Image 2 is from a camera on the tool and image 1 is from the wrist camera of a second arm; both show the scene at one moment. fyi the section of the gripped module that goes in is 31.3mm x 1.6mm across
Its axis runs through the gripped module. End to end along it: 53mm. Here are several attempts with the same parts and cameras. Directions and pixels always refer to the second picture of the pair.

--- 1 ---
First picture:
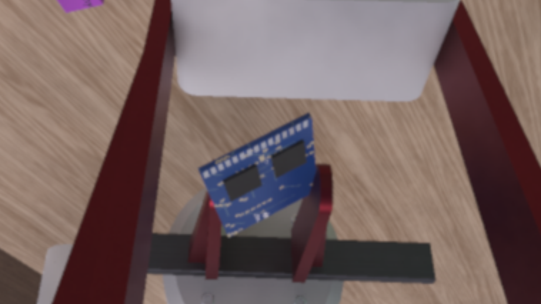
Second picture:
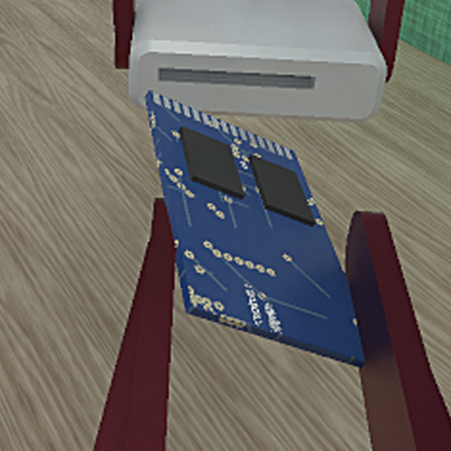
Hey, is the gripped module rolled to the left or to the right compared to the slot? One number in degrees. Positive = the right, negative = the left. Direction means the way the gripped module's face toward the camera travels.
+26

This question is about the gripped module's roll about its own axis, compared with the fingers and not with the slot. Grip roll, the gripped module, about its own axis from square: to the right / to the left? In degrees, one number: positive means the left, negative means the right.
-27

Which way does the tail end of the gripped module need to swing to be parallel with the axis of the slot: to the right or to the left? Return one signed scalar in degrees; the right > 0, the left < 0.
-7
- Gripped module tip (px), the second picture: x=221, y=124
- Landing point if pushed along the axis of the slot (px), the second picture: x=217, y=66
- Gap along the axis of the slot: 25.4 mm

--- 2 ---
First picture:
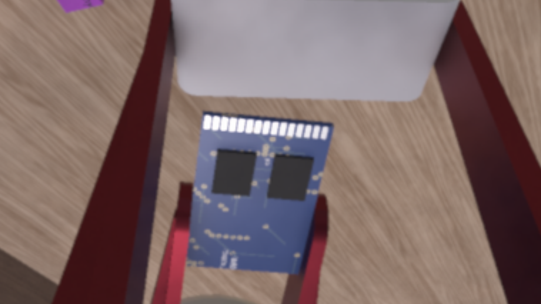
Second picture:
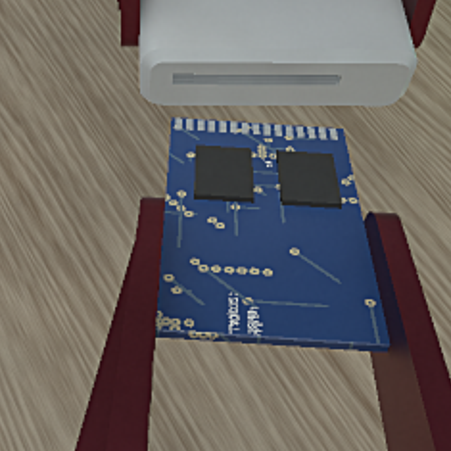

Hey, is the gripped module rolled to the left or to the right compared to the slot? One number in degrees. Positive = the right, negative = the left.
0

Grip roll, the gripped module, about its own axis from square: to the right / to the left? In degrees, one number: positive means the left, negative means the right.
0

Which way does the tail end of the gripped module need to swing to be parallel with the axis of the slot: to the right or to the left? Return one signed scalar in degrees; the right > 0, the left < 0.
+1
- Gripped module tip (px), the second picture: x=256, y=126
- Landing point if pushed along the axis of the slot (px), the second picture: x=250, y=70
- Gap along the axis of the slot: 13.6 mm

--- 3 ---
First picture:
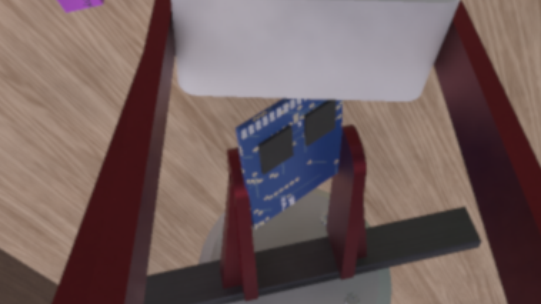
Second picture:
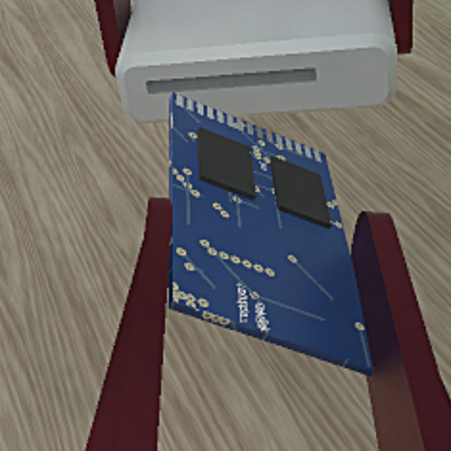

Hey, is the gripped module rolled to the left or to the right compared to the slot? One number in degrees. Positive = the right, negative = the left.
+34

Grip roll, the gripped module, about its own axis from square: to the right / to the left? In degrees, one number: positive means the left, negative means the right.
-22

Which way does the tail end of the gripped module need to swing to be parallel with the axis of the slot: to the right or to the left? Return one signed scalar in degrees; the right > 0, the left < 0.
-6
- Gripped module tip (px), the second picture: x=248, y=126
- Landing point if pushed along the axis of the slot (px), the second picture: x=251, y=90
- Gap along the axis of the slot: 11.8 mm

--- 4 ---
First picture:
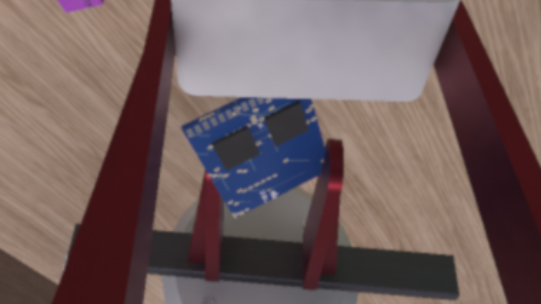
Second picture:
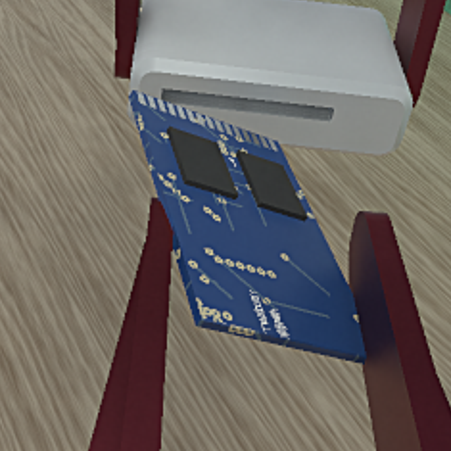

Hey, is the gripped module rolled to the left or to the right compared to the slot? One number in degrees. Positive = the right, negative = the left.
+23

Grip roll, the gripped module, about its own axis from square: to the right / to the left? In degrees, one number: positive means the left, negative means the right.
-26

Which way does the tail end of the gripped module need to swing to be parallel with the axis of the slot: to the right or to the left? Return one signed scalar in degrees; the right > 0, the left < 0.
-14
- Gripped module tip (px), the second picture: x=206, y=119
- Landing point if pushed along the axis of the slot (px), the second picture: x=206, y=95
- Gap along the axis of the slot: 8.1 mm

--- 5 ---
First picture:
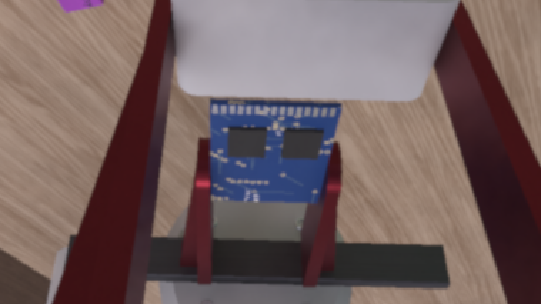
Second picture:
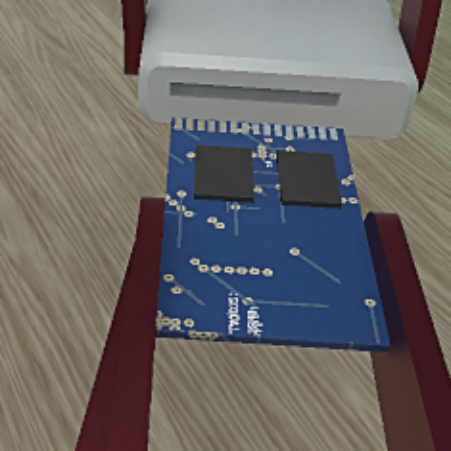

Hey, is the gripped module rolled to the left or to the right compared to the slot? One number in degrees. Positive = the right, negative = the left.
0

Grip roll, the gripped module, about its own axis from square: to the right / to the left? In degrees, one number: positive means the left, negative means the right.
0

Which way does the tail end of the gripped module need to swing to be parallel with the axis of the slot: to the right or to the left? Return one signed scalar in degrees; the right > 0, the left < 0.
0
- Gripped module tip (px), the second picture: x=256, y=126
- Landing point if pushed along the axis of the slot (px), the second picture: x=254, y=94
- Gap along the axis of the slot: 11.2 mm
